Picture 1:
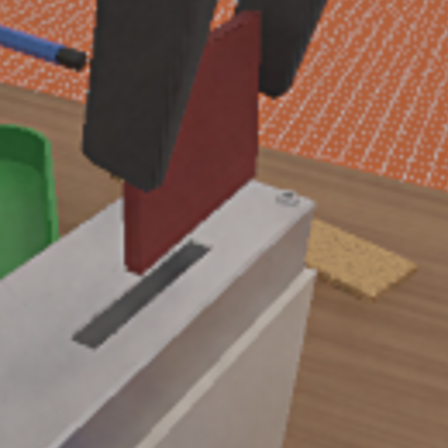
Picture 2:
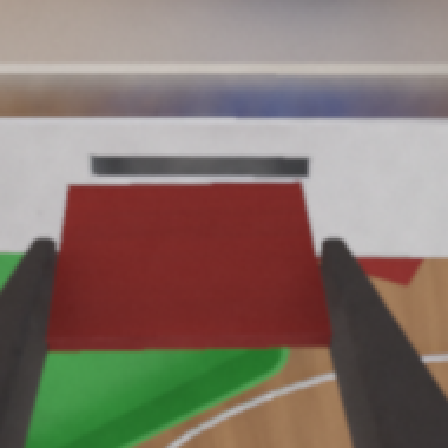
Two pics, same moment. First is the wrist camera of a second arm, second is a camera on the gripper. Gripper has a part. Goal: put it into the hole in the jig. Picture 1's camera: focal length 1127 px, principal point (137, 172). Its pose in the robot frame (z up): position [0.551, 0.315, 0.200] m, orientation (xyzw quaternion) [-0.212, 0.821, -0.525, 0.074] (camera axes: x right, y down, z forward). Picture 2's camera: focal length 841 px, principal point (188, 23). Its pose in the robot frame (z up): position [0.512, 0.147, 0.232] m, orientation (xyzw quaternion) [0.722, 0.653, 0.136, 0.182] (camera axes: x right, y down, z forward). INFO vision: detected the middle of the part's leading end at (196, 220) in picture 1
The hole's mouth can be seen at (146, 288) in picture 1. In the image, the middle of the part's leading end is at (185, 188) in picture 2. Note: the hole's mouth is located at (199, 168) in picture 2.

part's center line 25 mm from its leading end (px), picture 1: (195, 103)
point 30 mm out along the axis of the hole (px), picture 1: (162, 157)
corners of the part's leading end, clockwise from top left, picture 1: (125, 272), (242, 172), (257, 176), (141, 276)
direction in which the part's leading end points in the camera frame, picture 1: [0.03, 0.90, 0.44]
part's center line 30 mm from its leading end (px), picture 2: (188, 312)
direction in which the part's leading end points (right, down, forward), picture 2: [-0.02, -0.54, 0.84]
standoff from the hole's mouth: 18.0 mm
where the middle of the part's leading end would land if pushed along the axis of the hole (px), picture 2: (189, 137)
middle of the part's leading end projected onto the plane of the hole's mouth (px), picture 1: (185, 297)
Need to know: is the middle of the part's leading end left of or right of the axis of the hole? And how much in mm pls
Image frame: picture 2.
left, 2.7 mm
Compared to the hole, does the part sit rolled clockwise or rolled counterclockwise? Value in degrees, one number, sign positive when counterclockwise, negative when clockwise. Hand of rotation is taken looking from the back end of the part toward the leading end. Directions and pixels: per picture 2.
-1.5
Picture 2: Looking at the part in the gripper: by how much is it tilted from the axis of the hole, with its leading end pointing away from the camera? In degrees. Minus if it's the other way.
-6.3
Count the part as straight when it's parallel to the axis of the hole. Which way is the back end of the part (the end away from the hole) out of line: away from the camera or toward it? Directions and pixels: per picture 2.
Away from the camera
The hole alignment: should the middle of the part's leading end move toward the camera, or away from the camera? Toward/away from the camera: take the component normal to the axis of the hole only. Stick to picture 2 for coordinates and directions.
away
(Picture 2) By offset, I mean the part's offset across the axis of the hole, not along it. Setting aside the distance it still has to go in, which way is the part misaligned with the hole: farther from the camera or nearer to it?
Nearer
